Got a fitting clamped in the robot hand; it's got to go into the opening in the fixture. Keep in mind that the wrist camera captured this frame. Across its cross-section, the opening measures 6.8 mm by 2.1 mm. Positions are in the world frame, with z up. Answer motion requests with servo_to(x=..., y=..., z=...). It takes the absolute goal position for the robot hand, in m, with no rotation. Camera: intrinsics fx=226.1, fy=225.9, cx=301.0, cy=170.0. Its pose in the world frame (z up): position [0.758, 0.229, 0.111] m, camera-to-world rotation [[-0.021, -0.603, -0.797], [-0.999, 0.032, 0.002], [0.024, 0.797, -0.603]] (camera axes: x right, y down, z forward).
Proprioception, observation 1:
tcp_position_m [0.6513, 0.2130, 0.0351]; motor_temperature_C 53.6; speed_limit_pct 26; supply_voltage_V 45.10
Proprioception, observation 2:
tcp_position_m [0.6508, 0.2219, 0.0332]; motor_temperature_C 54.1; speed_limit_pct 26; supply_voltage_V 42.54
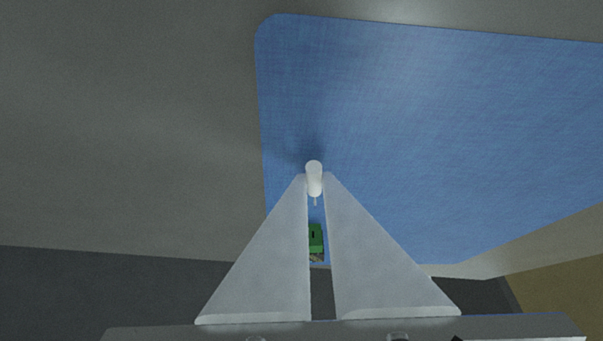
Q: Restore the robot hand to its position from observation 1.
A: servo_to(x=0.6513, y=0.2130, z=0.0351)
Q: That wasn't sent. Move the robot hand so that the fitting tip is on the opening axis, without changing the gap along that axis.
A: servo_to(x=0.6507, y=0.2240, z=0.0329)
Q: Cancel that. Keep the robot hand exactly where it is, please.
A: servo_to(x=0.6508, y=0.2219, z=0.0332)
